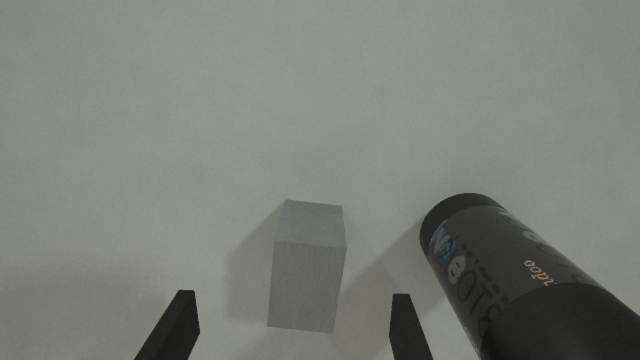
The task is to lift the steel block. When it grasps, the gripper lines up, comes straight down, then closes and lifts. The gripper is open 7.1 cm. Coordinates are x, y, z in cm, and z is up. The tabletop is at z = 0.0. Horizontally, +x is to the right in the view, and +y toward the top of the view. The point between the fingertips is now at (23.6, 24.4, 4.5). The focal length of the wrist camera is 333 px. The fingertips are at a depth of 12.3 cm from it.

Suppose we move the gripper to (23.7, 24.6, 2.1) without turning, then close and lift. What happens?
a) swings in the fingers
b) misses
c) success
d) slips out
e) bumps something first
c
